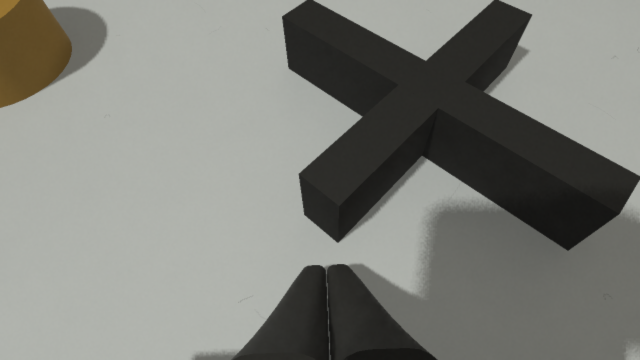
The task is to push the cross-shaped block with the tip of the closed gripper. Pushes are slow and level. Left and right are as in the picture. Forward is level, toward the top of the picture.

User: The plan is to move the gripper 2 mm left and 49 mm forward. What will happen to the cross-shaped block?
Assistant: It slides, and turns clockwise by about 20° (seen from above).

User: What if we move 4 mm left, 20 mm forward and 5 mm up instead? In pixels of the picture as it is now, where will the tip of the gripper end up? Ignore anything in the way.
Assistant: (315, 222)
